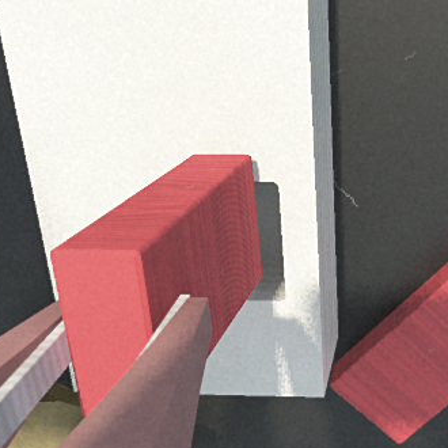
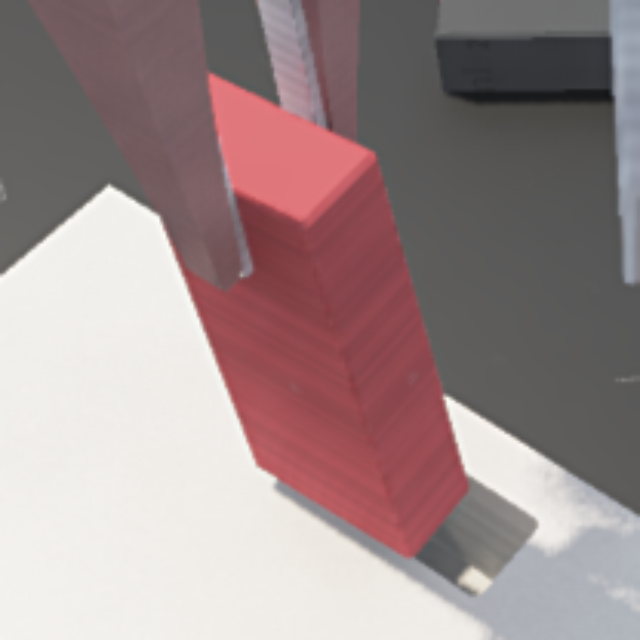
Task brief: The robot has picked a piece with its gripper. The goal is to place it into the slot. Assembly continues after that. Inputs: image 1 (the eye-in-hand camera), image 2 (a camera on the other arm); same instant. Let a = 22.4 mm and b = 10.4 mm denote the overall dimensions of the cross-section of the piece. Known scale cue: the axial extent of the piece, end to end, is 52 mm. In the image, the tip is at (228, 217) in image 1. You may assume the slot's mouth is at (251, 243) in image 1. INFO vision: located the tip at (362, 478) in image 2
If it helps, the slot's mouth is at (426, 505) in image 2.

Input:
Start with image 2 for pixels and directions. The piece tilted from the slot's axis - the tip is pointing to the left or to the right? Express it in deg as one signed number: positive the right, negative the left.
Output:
4
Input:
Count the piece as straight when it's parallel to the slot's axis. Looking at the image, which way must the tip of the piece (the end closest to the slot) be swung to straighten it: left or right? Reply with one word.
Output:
left
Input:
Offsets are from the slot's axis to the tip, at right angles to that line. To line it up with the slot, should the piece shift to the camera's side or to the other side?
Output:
the camera's side
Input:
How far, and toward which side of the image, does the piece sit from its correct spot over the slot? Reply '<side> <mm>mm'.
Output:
left 6.0mm
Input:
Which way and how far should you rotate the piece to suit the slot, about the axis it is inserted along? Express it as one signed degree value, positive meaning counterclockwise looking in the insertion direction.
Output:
-2°
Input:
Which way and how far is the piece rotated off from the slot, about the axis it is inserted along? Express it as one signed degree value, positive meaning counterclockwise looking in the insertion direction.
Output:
+2°
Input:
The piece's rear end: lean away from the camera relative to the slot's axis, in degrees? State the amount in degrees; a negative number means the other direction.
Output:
1
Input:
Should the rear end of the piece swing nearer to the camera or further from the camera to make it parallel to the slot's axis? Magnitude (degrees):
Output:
1° nearer
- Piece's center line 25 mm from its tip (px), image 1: (182, 265)
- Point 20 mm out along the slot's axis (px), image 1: (226, 287)
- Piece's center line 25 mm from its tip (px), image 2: (312, 330)
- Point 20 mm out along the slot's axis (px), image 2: (403, 389)
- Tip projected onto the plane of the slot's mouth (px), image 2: (366, 496)
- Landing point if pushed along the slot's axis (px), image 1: (233, 211)
